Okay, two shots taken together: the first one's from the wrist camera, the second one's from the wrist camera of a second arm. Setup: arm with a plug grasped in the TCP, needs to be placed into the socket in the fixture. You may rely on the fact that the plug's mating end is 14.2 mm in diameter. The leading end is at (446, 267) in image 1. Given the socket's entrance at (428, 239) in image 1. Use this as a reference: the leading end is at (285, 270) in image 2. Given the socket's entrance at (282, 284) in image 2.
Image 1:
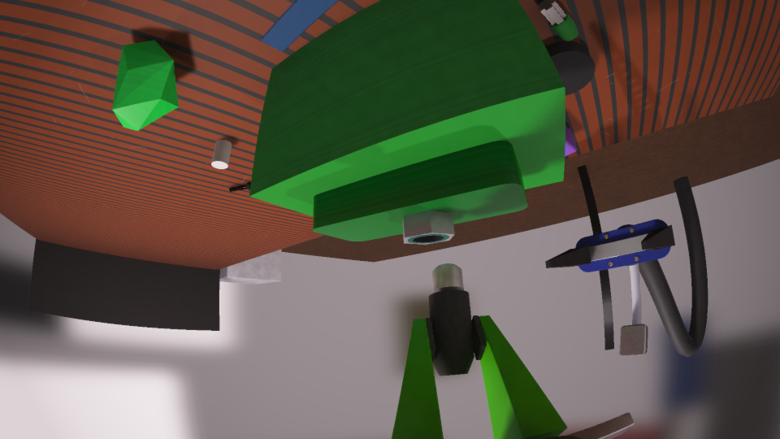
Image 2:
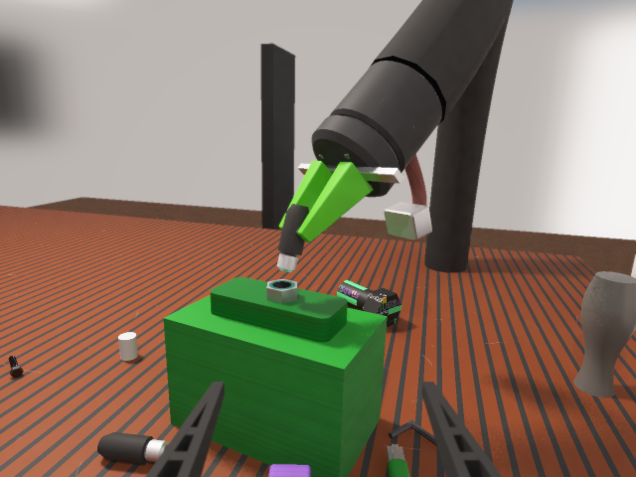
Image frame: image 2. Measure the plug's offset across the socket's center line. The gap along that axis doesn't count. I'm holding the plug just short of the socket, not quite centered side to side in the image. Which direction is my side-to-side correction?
Leftward.
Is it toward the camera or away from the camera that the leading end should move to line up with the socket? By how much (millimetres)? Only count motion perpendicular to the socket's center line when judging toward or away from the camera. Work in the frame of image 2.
Away, 7.4 mm
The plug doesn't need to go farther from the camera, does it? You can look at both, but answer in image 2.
Yes, it does.
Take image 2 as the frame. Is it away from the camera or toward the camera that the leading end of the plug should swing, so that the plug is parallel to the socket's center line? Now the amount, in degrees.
Away, 10 degrees
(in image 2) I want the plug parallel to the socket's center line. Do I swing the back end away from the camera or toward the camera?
Toward
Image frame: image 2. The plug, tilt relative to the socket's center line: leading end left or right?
Left
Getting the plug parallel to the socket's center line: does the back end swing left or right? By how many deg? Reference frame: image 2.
Left, 12 degrees
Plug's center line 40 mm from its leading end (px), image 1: (452, 353)
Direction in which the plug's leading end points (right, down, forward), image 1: [0.00, -0.85, 0.53]
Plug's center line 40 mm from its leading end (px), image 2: (297, 218)
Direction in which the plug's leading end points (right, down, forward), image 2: [-0.22, 0.97, 0.05]
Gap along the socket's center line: 14.0 mm
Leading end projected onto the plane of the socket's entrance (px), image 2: (285, 288)
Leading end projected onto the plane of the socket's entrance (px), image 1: (443, 238)
